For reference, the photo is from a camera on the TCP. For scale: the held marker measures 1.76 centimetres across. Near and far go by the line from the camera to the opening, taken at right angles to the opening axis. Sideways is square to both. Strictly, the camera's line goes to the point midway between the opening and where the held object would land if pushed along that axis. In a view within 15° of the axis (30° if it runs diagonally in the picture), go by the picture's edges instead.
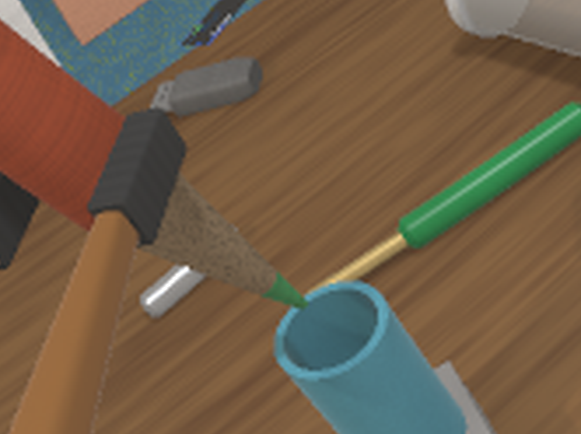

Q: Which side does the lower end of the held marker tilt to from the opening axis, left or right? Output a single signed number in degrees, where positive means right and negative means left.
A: 18
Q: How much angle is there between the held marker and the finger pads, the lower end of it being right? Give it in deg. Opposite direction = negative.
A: 17
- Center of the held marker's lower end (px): (304, 305)
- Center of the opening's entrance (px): (329, 328)
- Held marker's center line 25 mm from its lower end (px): (193, 234)
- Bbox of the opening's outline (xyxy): [283, 288, 378, 370]
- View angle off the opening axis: 47°
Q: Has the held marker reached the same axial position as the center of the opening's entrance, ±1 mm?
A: No
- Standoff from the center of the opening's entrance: 8.3 mm
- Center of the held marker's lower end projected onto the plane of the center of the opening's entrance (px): (325, 334)
